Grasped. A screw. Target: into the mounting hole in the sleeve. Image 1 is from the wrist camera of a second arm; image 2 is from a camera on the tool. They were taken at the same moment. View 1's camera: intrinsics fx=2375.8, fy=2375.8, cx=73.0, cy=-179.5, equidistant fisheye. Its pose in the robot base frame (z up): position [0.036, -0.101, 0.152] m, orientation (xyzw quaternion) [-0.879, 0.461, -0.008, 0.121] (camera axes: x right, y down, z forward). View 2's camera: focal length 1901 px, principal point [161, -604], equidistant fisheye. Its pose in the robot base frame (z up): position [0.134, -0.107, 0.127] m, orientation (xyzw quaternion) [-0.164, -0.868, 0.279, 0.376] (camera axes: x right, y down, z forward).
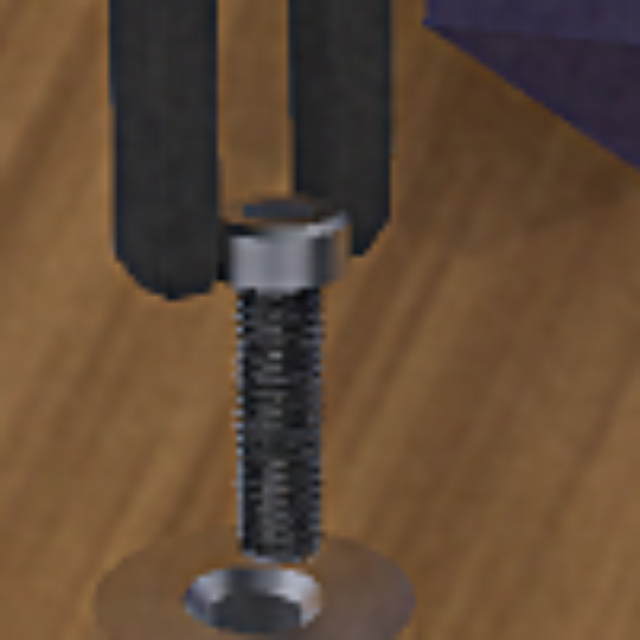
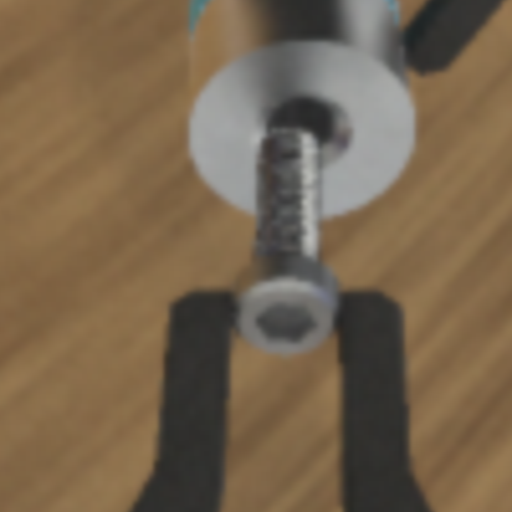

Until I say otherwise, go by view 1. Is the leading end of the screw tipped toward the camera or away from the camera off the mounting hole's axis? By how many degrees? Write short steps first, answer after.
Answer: Leading end at [279, 548]
20 mm back along its center line: [278, 211]
If it were straight, that would be at [279, 219]
The difference has a component of 9.1 px away from the camera
At about 6.29 px/mm, that's 9.1 / 6.29 = 1.4 mm
Its back end leans asin(1.4 / 20) = 4° that way, so its leading end points toward the camera
Answer: toward, 4°
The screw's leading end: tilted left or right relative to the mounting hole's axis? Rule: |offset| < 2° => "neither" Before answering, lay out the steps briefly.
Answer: Leading end at [279, 548]
20 mm back along its center line: [278, 211]
If it were straight, that would be at [279, 219]
The difference has a component of 0.2 px left
At about 18.5 px/mm, that's 0.2 / 18.5 = 0.0 mm
Its back end leans asin(0.0 / 20) = 0° that way
Answer: neither
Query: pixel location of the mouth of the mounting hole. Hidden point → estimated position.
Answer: [253, 598]
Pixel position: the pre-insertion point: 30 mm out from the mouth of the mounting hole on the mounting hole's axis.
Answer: [251, 100]
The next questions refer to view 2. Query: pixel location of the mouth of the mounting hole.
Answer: [302, 133]
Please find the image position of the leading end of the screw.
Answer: [288, 149]
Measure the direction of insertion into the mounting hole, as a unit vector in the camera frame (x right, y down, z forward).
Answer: [0.02, -0.23, 0.97]
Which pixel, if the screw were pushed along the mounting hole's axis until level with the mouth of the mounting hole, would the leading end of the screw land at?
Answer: [287, 126]
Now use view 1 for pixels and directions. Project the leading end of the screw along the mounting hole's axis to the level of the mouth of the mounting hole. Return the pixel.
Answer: [278, 596]
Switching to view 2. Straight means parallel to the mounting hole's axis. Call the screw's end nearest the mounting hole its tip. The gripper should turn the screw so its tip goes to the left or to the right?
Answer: So the tip goes to the left.
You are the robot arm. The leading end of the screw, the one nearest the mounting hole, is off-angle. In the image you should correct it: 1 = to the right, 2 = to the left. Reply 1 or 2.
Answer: 2
